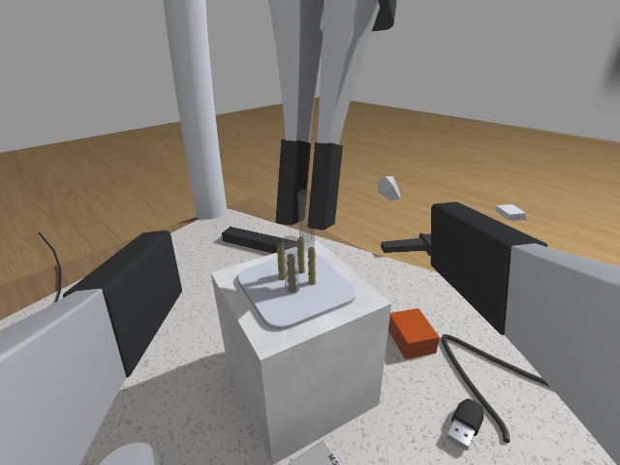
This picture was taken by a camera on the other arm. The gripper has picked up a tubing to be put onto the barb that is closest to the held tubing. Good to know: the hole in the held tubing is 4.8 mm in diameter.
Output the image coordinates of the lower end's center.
[307, 247]
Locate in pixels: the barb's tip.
[311, 248]
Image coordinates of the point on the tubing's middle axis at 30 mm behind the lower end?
[305, 195]
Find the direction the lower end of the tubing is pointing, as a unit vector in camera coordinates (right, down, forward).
[0.02, 0.87, 0.49]
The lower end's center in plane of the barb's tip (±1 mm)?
yes
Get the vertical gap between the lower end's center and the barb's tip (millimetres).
0.2 mm
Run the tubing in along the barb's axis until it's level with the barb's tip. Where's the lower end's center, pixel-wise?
[307, 248]
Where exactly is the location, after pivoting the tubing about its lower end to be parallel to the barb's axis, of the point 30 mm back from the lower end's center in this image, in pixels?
[306, 195]
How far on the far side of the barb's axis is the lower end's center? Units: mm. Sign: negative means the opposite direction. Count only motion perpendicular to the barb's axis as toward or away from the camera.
0.8
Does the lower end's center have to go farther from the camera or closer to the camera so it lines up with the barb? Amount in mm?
closer, 0.8 mm
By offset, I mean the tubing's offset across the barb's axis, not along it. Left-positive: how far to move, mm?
-2.4 mm
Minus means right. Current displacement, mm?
2.4 mm
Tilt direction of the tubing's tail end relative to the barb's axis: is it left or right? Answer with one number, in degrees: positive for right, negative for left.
0
